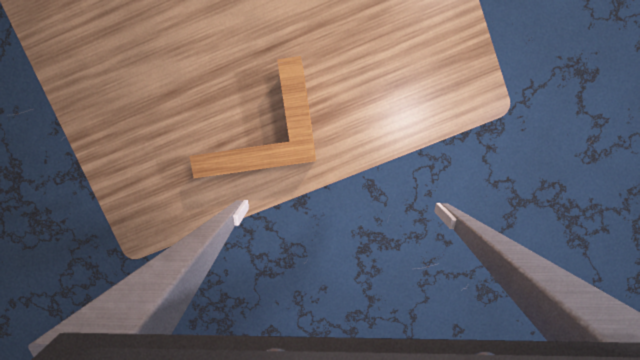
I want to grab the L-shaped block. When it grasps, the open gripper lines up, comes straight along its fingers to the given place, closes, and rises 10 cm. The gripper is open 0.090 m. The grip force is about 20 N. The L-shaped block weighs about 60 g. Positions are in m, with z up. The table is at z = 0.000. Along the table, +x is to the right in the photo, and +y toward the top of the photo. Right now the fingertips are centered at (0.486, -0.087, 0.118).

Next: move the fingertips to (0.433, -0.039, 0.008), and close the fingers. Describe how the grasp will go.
It's held firmly, and lifts cleanly.

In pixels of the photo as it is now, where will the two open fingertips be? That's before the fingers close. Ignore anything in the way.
(224, 128) and (322, 130)

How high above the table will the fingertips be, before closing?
0.008 m

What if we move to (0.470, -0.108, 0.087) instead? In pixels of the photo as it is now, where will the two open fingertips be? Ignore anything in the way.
(238, 228) and (383, 230)

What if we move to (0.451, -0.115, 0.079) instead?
(213, 234) and (351, 236)
